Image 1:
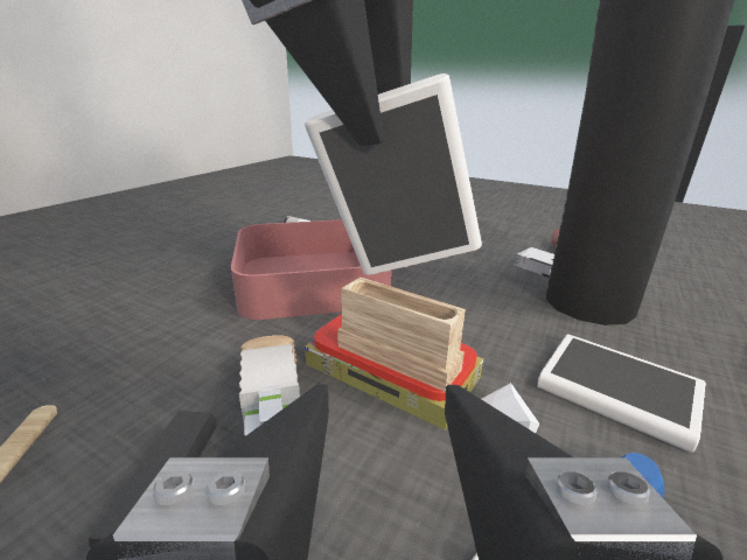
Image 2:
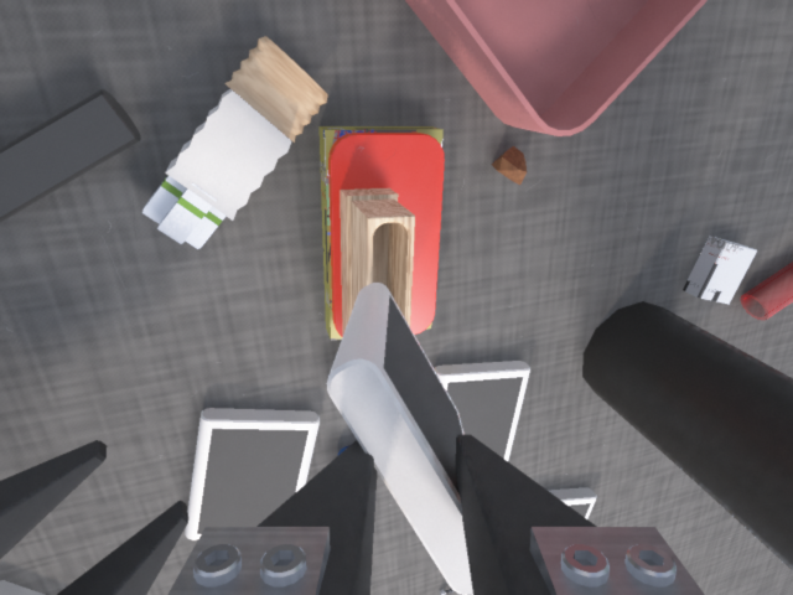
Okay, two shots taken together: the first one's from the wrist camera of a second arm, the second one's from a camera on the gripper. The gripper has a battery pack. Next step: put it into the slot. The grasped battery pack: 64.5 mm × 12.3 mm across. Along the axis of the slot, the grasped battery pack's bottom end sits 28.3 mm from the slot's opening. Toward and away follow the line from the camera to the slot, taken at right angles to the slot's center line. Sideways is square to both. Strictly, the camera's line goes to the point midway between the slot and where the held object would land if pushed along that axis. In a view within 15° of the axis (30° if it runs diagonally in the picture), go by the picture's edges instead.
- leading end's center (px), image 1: (420, 257)
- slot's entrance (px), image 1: (400, 298)
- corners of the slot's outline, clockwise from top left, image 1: (347, 287), (361, 279), (459, 309), (448, 320)
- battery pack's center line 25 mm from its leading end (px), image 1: (408, 217)
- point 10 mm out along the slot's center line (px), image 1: (401, 282)
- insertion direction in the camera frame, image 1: [-0.02, 0.90, 0.44]
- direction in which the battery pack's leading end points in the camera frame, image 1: [0.31, 0.78, 0.55]
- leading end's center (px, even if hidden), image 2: (409, 358)
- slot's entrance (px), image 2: (389, 301)
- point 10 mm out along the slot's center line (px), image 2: (397, 311)
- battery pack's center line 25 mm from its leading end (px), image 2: (411, 383)
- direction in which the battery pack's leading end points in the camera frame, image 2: [0.00, -0.23, 0.97]
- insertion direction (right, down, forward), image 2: [-0.30, -0.40, 0.87]
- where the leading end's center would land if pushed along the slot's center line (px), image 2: (388, 325)
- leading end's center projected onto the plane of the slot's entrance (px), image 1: (417, 303)
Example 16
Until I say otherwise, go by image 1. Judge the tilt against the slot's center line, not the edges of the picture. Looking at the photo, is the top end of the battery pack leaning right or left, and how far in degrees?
Left, 18°
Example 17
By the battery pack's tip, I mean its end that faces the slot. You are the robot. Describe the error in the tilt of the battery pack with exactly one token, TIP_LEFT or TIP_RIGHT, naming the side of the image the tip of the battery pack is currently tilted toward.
TIP_RIGHT
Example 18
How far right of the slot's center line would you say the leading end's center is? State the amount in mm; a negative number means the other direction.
9.8
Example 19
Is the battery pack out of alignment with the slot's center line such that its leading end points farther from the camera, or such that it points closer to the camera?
farther
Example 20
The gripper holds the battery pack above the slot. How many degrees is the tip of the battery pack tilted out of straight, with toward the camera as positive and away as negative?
-11°
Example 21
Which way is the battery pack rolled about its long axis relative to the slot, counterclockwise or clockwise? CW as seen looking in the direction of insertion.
counterclockwise
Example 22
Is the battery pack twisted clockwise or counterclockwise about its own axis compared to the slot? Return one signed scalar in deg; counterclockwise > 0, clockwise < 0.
29
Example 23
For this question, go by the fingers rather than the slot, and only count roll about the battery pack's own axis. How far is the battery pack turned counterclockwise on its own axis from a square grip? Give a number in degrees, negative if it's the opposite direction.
29
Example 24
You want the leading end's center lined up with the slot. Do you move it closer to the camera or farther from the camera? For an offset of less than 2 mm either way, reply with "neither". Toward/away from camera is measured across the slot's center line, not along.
farther
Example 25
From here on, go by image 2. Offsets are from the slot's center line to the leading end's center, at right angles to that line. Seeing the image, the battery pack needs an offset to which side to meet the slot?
The right
